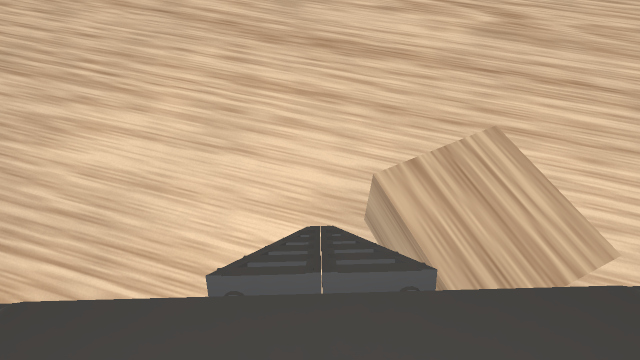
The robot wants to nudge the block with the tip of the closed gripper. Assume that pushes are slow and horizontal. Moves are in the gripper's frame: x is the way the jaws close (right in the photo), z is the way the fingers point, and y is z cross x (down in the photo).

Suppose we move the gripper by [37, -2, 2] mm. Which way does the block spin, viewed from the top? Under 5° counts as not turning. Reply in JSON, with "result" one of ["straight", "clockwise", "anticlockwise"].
{"result": "straight"}
